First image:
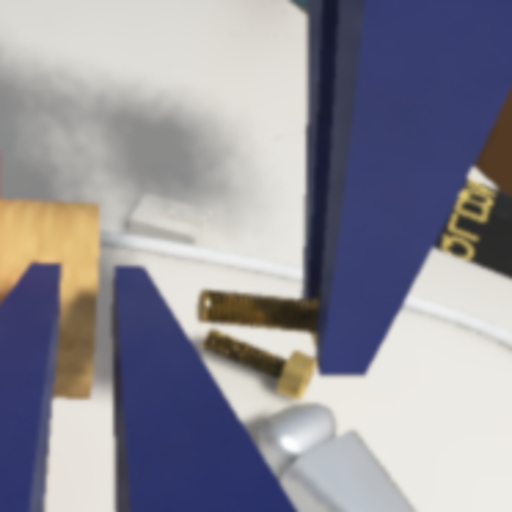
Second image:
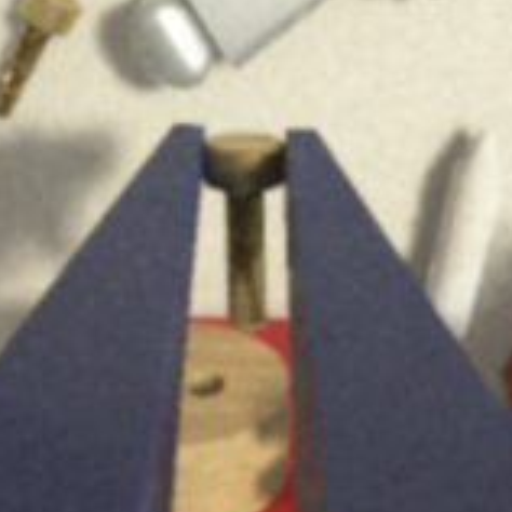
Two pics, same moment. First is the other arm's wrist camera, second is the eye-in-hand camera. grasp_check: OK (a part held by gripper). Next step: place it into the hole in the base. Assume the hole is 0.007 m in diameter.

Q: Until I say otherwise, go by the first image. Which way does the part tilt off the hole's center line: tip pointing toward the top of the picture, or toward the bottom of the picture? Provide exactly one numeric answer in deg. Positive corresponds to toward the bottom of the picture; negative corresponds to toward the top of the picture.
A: -3.3
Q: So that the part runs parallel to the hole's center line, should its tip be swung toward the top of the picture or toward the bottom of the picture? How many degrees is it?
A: down, 3.3 degrees
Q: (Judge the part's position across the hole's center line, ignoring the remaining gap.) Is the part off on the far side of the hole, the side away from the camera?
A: No
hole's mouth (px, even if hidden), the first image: (93, 309)
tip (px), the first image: (201, 305)
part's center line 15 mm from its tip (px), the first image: (286, 314)
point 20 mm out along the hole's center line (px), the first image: (206, 313)
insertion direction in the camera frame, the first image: [-0.99, -0.04, -0.12]
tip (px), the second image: (247, 321)
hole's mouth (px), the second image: (204, 384)
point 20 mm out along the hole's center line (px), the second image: (200, 278)
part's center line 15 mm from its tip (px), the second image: (245, 225)
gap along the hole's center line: 17.3 mm
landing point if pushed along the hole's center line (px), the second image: (248, 414)
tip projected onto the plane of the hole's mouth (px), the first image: (96, 301)
